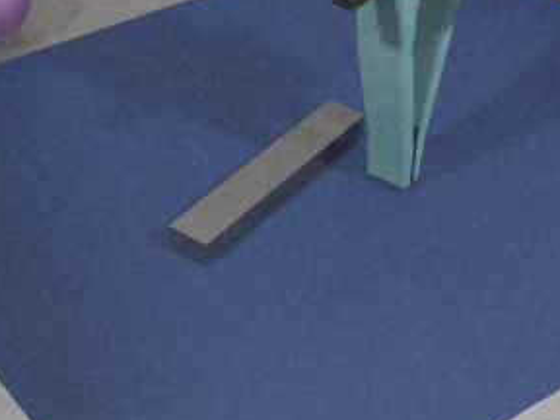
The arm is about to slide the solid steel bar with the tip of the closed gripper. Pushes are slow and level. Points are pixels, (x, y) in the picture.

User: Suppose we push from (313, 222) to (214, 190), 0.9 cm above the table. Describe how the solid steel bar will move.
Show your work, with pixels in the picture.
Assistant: In the picture, it goes mostly left.
The center of mass is at (272, 178).
The push's line passes below the center of mass.
Pushing left, below the center of mass, turns it clockwise.
Answer: It slides, and turns clockwise by about 30° (seen from above).
